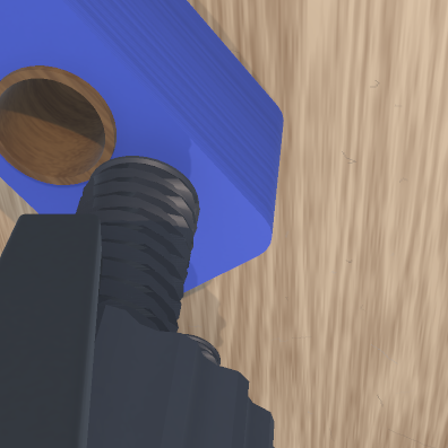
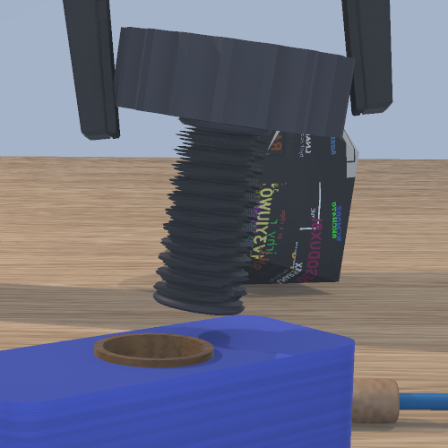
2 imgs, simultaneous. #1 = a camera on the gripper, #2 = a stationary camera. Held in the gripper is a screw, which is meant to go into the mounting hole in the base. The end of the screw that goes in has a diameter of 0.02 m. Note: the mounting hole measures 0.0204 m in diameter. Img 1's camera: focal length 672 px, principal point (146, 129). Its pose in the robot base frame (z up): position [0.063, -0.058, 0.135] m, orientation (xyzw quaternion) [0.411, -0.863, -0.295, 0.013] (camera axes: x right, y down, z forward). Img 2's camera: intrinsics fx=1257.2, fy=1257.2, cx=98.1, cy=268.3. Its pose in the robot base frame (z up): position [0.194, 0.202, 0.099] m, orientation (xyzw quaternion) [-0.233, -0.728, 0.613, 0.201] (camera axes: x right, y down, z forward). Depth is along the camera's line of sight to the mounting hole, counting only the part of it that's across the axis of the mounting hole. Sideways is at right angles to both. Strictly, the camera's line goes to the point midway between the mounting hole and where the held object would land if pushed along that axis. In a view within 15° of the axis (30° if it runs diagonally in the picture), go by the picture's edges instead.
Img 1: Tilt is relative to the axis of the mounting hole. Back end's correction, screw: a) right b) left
b

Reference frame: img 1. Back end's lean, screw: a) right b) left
a

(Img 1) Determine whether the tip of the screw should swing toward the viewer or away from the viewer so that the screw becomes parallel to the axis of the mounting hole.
Away

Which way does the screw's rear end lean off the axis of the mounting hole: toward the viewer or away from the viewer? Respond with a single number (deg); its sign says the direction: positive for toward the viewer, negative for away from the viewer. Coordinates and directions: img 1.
-6

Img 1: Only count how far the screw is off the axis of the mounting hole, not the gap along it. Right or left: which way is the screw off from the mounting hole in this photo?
It's off to the right.

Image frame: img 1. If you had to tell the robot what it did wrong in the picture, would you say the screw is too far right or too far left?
I'd say it's too far right.
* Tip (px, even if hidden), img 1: (143, 196)
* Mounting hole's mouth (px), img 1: (49, 130)
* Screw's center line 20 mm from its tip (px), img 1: (116, 291)
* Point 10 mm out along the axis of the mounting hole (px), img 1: (28, 162)
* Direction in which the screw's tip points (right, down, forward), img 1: [0.19, -0.63, 0.76]
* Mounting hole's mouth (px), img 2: (153, 346)
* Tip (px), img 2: (197, 305)
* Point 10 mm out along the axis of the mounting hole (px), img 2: (154, 296)
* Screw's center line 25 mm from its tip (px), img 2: (215, 187)
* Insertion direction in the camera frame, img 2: [-0.01, 0.99, 0.17]
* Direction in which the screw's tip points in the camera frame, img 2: [-0.14, 0.98, 0.15]
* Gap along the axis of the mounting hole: 4.9 mm
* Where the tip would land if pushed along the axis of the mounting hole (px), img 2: (197, 328)
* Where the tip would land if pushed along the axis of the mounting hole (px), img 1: (149, 179)

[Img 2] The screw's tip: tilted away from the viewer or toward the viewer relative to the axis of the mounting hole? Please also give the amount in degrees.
Toward, 1°
